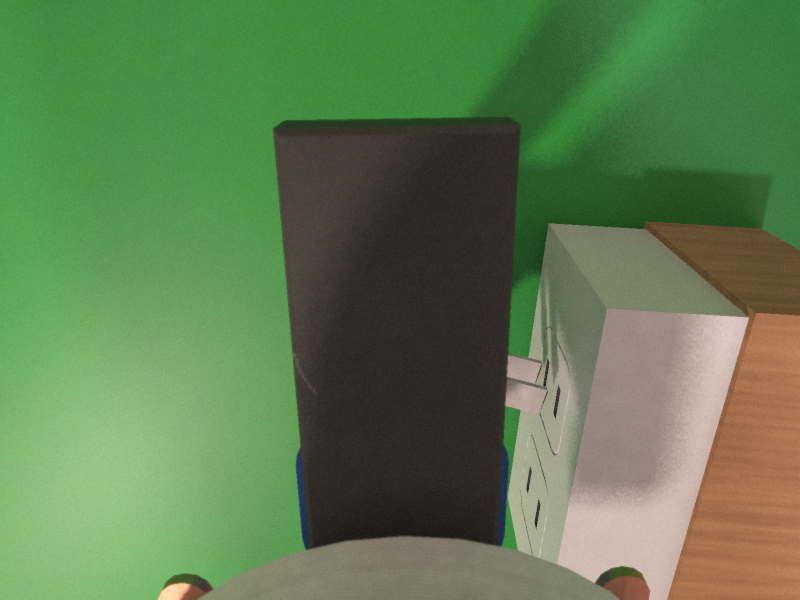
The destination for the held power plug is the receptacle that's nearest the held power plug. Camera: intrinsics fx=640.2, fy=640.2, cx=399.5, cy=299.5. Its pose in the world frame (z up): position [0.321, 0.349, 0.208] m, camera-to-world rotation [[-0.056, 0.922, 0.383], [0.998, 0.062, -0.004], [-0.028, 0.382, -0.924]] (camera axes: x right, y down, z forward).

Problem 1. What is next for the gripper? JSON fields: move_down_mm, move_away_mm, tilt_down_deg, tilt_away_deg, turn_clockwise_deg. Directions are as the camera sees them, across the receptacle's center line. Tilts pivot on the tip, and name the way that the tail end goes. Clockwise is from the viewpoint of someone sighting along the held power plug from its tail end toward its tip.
{"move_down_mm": -0.1, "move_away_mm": 0.2, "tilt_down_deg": 11, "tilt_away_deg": 1, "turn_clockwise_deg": 1}

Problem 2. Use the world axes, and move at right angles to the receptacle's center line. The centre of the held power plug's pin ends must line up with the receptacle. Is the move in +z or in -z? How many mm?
0 mm

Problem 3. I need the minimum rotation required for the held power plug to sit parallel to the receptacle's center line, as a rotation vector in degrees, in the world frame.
[-5, 0, 10]

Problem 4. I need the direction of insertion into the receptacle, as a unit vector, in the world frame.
[0.00, 1.00, 0.00]

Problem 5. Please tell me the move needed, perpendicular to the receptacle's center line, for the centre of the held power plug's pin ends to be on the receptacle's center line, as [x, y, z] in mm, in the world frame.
[0.0, 0.0, -0.2]
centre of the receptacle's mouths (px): [551, 387]
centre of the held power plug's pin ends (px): [541, 387]
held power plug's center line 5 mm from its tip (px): [520, 381]
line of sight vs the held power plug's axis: 77°
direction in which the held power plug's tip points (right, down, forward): [0.97, 0.25, -0.02]
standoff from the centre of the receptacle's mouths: 2 mm
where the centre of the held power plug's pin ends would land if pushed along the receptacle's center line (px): [551, 387]
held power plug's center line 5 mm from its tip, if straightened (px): [519, 385]
